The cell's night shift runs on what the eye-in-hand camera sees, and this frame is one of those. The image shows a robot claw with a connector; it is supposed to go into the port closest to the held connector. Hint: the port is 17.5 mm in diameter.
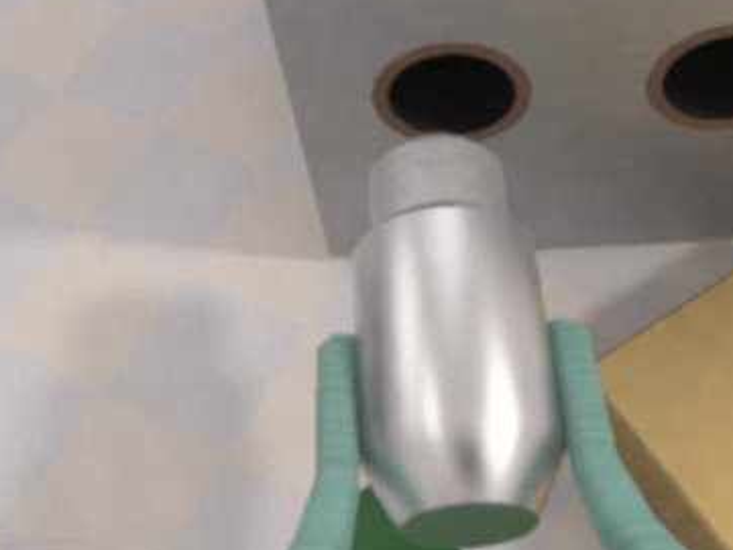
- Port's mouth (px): [451, 96]
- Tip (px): [433, 160]
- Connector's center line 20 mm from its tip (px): [447, 303]
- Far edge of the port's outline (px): [452, 136]
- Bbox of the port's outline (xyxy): [387, 53, 516, 136]
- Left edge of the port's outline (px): [387, 98]
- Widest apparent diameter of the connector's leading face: 92 px
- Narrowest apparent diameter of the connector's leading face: 53 px
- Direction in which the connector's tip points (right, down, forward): [-0.05, -0.76, 0.65]
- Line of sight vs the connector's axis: 55 degrees
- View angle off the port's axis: 50 degrees
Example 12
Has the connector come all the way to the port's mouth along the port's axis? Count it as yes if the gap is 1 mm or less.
No
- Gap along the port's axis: 12.1 mm
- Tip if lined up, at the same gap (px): [454, 168]
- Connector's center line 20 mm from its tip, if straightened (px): [437, 301]
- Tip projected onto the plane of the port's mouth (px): [431, 88]
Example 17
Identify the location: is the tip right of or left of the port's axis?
Left
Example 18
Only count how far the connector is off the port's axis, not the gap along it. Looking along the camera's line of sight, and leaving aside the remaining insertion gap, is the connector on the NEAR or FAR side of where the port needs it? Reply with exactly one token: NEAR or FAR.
NEAR
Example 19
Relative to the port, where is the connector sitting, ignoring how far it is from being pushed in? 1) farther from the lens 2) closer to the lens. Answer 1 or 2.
2
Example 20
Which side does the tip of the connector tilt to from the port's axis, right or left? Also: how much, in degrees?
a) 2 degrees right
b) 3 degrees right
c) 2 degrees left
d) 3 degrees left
d
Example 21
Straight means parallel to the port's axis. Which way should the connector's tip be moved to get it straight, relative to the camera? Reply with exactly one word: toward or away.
away
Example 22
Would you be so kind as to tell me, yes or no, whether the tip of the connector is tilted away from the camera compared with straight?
No
